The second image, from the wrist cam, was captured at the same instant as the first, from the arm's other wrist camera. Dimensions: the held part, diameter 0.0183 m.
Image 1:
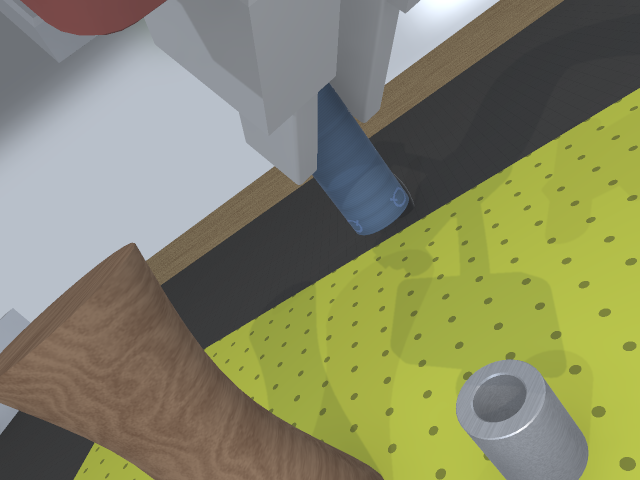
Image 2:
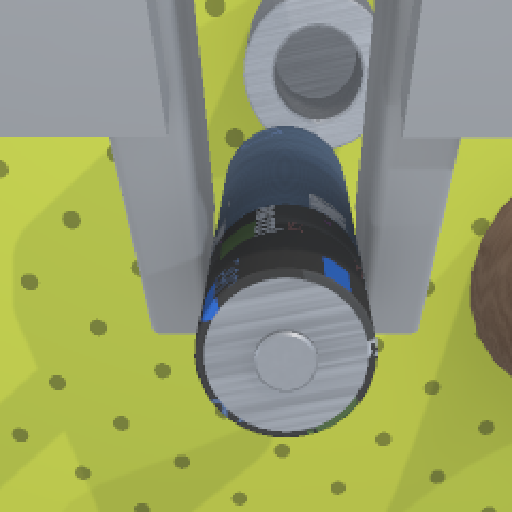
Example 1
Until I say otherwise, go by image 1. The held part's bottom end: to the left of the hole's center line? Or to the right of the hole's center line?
Right
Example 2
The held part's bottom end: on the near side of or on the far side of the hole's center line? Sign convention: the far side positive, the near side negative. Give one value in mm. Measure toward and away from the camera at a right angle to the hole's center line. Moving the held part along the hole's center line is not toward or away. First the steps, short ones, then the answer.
Tip at (382, 214), hole at (497, 396)
Gap along the axis ≈ 76.0 mm
Pushed straight in, it lands at (505, 378)
Its miss has a component of 10.7 px to the far side
Scale that way ≈ 2.27 px/mm
Offset = 10.7 / 2.27 = 4.7 mm
So: 4.7
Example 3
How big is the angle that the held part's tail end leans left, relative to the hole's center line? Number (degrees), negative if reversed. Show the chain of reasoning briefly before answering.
Tip at (382, 214)
30 mm back along its center line: (322, 132)
If it were straight, that would be at (320, 132)
The difference has a component of 1.2 px right
At about 3.73 px/mm, that's 1.2 / 3.73 = 0.3 mm
Its tail end leans asin(0.3 / 30) = 1° that way, so its tip points left
So: -1
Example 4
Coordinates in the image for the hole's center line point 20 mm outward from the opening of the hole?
(468, 358)
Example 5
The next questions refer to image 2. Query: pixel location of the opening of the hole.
(318, 74)
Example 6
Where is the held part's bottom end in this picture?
(285, 187)
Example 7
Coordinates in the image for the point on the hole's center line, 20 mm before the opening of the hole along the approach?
(321, 94)
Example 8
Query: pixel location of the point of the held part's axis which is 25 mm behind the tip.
(285, 237)
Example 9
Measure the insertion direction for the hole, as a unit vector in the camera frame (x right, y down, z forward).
[-0.01, -0.55, 0.84]
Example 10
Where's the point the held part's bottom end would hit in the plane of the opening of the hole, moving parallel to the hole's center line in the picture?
(284, 84)
